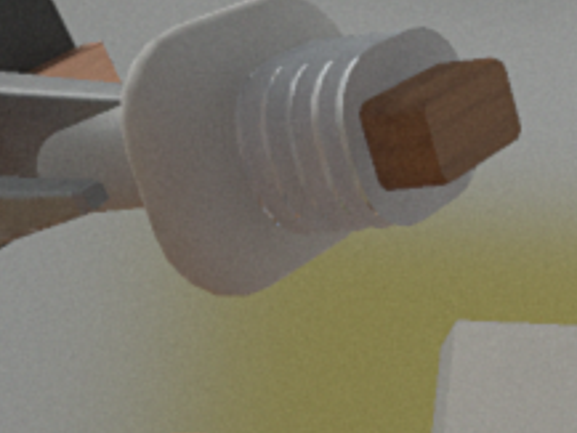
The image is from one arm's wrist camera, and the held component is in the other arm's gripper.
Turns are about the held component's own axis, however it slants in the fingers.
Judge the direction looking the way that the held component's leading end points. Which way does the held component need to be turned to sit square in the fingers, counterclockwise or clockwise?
clockwise

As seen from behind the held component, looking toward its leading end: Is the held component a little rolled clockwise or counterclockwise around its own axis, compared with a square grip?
counterclockwise

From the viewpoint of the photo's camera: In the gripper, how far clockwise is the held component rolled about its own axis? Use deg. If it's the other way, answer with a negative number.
7
